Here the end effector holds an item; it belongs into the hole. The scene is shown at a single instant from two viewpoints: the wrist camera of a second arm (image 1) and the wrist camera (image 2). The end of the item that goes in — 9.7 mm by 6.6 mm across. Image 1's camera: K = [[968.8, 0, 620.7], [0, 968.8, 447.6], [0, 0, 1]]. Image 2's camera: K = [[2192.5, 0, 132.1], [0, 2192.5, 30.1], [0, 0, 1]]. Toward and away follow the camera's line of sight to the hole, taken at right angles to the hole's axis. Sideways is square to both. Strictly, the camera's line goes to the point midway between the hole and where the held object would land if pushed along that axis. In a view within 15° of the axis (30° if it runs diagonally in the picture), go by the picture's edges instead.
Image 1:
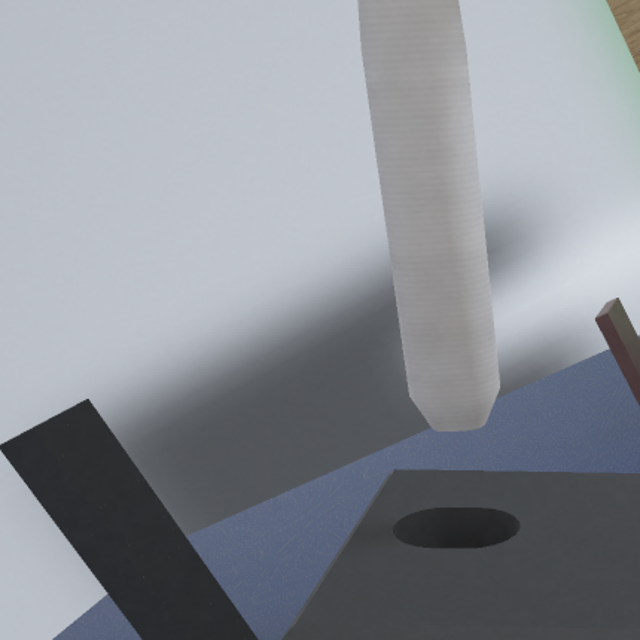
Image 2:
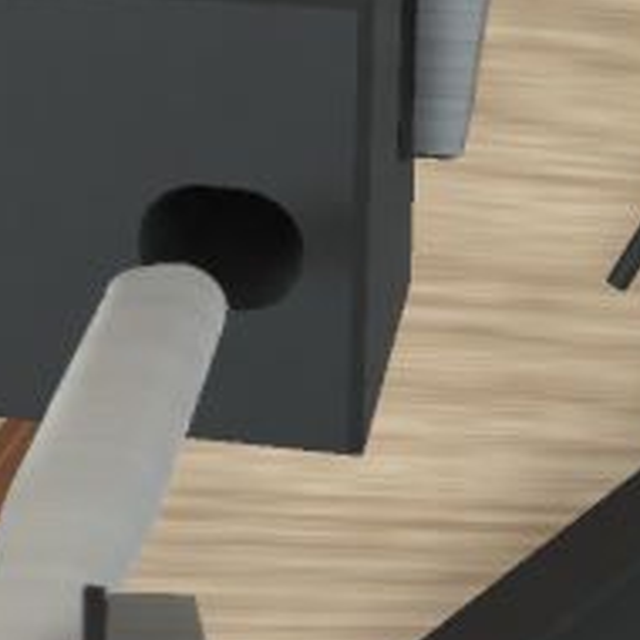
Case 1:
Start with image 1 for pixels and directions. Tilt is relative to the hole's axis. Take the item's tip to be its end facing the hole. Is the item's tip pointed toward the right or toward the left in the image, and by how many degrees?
Toward the right, 4°
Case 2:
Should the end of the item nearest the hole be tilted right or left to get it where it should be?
left
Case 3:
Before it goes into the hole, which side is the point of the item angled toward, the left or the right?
It's angled toward the right.
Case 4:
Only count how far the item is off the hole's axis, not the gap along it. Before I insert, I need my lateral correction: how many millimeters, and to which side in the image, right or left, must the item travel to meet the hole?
1 mm, left
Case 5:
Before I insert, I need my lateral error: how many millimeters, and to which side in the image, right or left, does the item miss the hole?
1 mm, right
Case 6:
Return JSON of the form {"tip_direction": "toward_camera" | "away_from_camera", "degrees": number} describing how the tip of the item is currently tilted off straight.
{"tip_direction": "away_from_camera", "degrees": 3}
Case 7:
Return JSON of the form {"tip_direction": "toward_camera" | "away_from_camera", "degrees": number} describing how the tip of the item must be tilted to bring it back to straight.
{"tip_direction": "toward_camera", "degrees": 3}
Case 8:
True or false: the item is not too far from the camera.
True
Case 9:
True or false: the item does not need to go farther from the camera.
False
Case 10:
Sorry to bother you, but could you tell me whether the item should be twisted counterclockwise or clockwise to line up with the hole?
Clockwise
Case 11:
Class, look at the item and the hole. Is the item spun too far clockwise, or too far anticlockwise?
anticlockwise
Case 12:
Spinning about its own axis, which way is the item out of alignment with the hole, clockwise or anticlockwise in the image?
It's out anticlockwise.
